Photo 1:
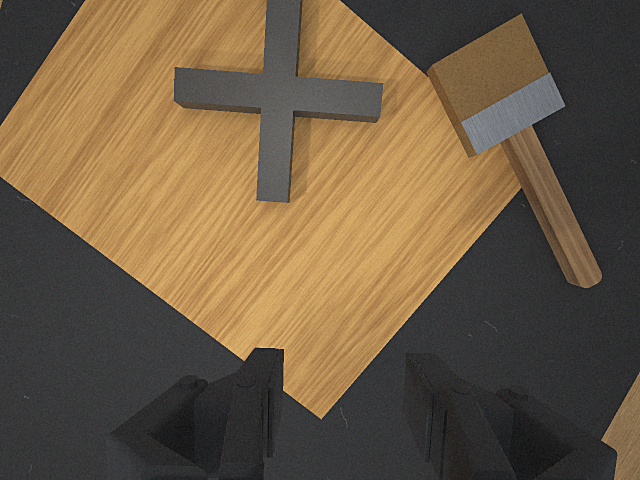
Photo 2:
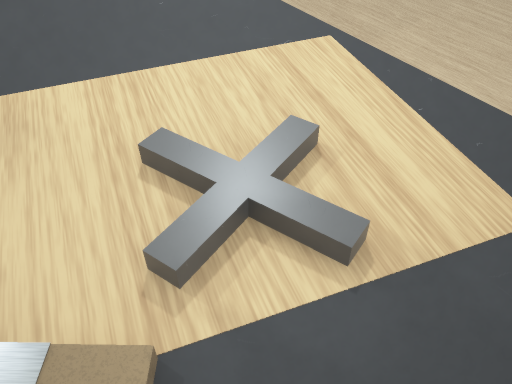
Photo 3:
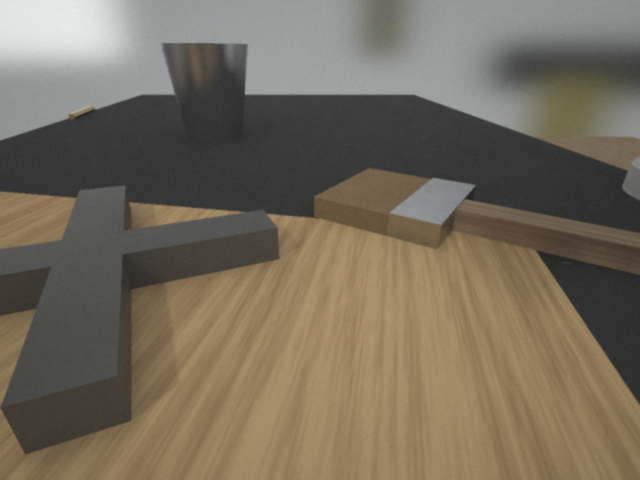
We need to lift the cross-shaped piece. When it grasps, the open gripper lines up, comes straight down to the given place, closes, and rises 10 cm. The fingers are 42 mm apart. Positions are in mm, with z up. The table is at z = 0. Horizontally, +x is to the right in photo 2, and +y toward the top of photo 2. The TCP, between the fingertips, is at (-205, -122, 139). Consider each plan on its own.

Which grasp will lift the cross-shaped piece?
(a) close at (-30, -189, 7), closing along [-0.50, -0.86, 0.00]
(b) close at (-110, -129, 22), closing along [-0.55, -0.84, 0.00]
(a)

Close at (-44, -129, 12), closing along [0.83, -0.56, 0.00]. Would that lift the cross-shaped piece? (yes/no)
yes

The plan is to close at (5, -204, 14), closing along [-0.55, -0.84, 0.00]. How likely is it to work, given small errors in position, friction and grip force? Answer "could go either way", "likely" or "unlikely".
could go either way

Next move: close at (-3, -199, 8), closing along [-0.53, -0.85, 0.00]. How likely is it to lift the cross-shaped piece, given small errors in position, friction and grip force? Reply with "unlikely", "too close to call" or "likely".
likely

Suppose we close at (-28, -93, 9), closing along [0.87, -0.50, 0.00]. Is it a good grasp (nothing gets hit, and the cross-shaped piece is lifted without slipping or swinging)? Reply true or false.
true

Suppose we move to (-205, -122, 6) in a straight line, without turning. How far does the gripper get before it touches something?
All the way

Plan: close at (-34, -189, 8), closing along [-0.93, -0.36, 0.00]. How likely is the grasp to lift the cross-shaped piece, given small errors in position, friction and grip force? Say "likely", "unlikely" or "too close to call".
unlikely

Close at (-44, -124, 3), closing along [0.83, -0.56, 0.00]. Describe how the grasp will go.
It's held firmly, and lifts cleanly.

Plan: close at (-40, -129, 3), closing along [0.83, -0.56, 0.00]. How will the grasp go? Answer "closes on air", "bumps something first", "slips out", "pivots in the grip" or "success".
success
